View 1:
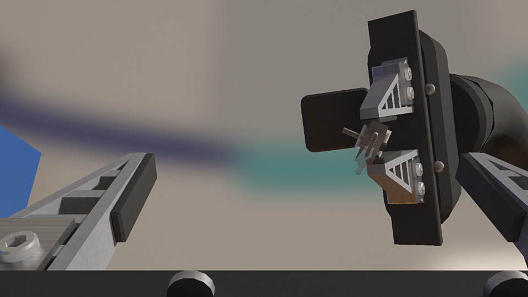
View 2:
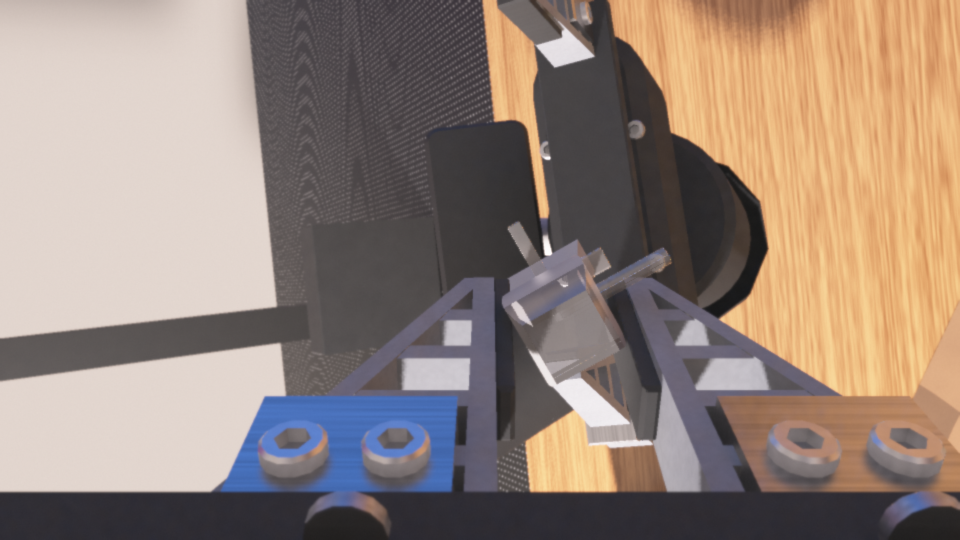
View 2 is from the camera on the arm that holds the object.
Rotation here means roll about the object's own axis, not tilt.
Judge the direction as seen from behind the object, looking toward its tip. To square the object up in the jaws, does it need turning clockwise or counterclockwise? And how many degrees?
29.9° clockwise
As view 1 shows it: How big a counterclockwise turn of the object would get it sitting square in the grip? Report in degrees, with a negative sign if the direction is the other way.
29.9
